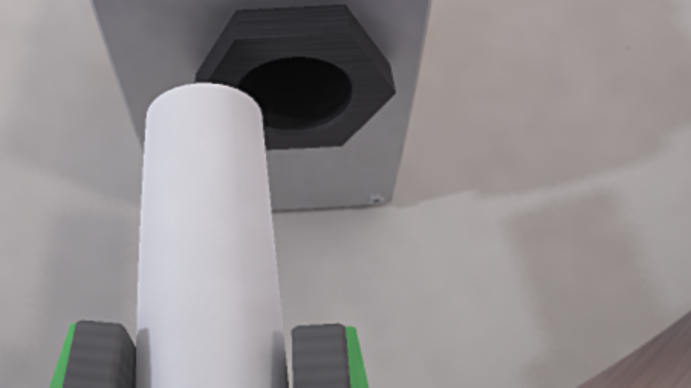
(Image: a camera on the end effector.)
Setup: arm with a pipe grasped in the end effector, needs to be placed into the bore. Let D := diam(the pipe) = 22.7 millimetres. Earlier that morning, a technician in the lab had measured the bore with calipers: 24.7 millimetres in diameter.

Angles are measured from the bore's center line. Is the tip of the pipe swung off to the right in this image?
No.
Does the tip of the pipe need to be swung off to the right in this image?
Yes.
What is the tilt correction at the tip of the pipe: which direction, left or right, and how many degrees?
Right, 4°
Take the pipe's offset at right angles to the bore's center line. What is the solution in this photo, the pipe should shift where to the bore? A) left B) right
B
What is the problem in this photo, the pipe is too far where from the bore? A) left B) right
A
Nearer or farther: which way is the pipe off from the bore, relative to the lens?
Nearer
